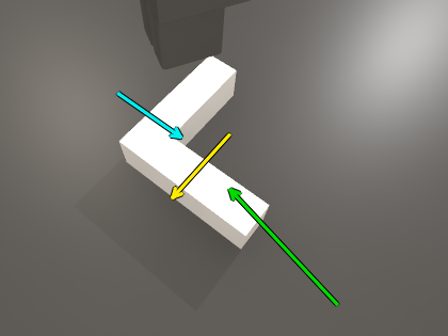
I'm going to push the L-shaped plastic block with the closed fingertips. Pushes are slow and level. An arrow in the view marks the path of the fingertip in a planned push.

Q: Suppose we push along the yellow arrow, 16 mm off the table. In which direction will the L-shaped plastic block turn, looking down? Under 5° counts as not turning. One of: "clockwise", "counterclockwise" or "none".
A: clockwise
